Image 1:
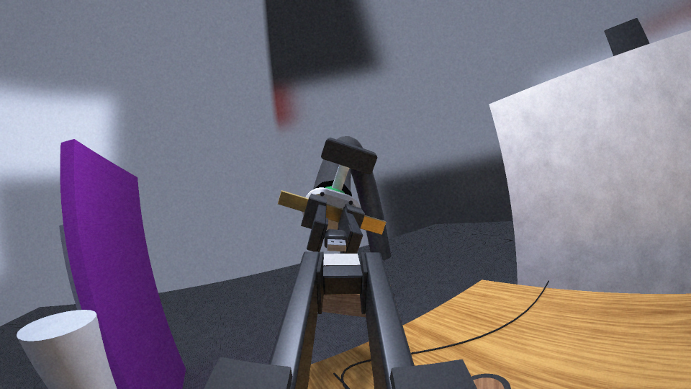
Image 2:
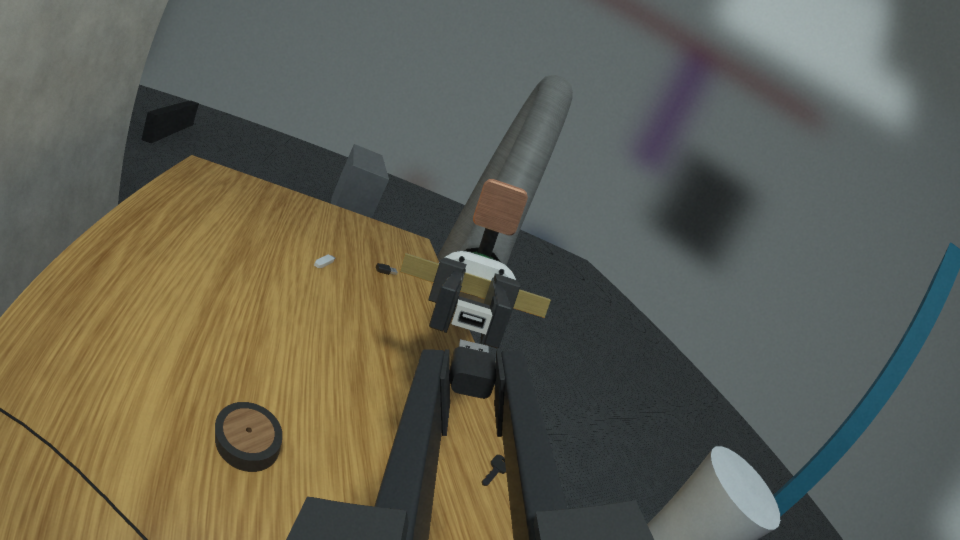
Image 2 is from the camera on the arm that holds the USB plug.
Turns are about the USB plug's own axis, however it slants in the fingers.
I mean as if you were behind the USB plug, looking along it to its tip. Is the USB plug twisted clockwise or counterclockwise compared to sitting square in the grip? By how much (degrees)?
14° clockwise
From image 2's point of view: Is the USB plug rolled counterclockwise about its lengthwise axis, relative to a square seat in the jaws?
no
